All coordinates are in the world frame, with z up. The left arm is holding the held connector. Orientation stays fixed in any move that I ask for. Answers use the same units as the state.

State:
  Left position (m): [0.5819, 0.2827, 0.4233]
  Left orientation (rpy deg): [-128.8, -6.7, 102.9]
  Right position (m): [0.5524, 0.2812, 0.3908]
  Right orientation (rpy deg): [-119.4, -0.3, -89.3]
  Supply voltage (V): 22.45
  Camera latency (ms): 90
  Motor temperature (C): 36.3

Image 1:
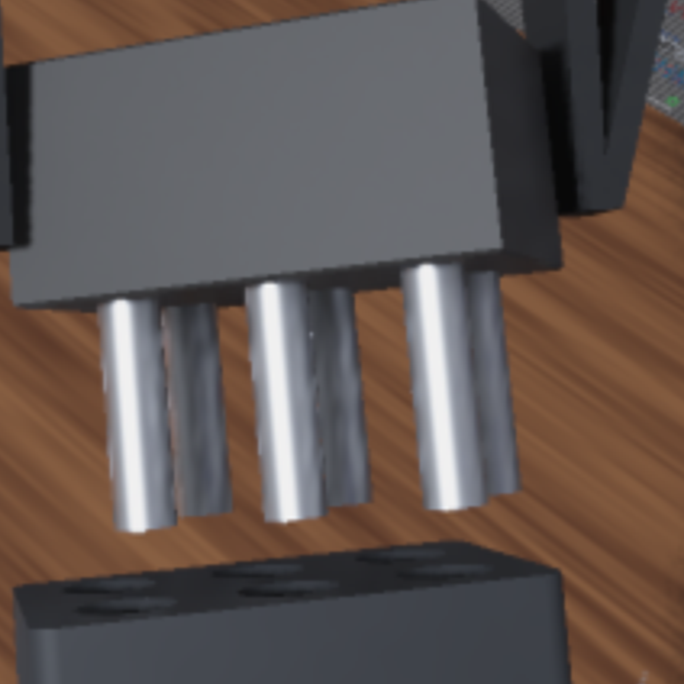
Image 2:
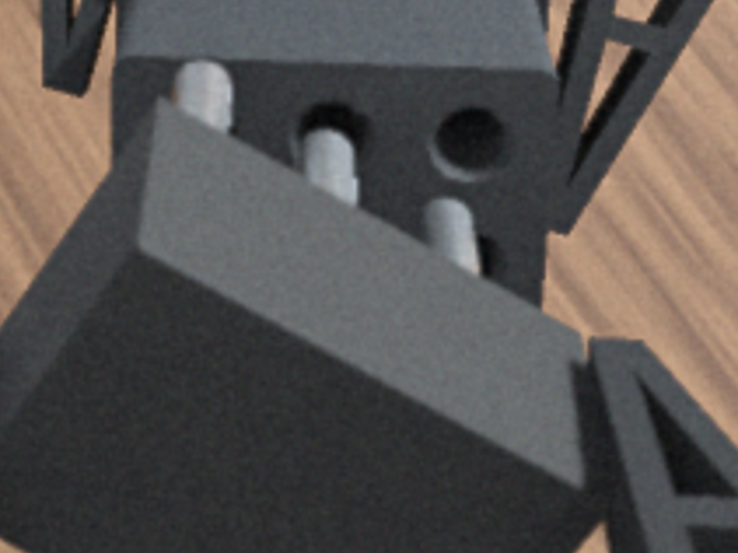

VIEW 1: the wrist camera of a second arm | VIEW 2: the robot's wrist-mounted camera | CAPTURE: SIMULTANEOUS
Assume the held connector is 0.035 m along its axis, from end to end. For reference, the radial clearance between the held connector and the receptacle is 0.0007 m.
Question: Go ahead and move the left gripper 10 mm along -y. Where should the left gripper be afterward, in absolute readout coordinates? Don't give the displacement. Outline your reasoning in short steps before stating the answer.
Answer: Now at [0.5819, 0.2827, 0.4233]
Move by [0.0000, -0.0100, 0.0000]
x: 0.5819 + 0.0000 = 0.5819
y: 0.2827 - 0.0100 = 0.2727
z: 0.4233 + 0.0000 = 0.4233
=> [0.5819, 0.2727, 0.4233]
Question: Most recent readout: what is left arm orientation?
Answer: [-128.8, -6.7, 102.9]
